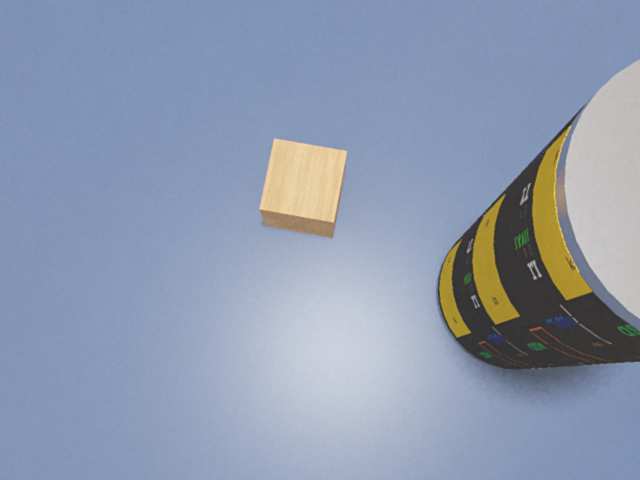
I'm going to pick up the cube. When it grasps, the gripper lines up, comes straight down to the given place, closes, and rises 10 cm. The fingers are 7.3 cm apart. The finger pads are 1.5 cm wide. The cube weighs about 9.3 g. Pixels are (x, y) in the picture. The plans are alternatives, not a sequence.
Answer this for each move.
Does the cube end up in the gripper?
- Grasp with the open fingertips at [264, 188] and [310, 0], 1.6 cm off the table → No
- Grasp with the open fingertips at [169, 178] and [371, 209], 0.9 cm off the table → Yes
